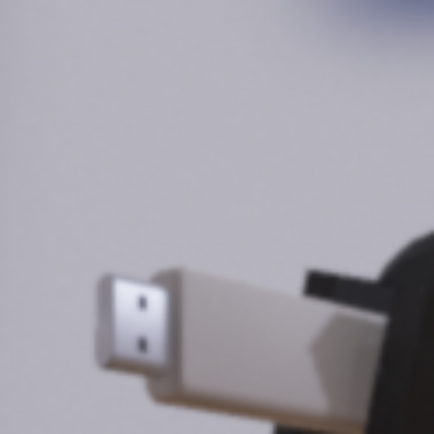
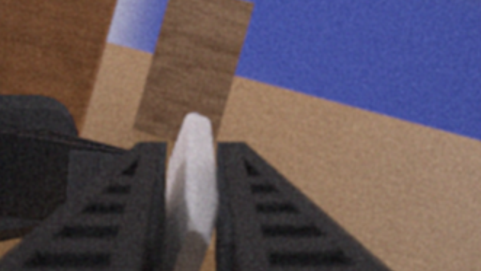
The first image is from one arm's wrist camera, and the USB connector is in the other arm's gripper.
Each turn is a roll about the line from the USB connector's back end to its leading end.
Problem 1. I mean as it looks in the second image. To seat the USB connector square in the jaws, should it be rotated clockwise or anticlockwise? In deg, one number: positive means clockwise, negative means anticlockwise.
-19
